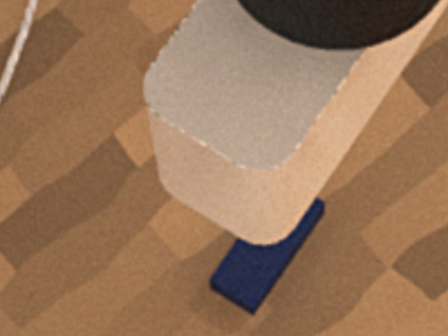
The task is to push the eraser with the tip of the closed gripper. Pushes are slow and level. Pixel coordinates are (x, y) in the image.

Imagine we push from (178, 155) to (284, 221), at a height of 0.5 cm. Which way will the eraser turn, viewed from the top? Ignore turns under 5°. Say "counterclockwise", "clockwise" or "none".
clockwise
